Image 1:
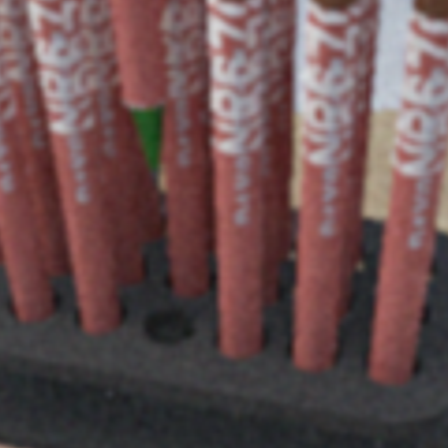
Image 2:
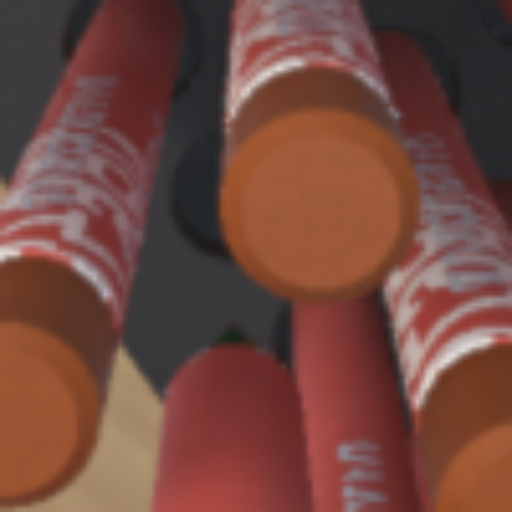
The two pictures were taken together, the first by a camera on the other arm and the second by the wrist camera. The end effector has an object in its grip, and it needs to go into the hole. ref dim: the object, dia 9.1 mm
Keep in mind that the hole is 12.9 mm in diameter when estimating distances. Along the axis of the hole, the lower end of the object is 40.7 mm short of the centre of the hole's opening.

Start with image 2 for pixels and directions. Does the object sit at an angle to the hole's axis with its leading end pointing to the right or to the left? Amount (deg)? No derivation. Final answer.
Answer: 0.5 degrees left
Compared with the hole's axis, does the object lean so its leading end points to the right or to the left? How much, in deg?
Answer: 0.5 degrees left
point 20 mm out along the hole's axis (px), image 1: (164, 262)
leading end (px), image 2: (234, 329)
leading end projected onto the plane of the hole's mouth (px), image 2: (238, 196)
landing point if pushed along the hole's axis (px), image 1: (170, 325)
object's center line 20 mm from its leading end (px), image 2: (233, 406)
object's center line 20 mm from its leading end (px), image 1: (148, 103)
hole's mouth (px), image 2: (238, 197)
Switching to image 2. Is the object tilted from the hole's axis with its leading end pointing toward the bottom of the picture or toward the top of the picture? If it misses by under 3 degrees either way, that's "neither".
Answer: down
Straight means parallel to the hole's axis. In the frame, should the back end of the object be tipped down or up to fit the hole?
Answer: down
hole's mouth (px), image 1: (170, 325)
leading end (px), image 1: (158, 187)
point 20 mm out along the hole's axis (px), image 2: (236, 254)
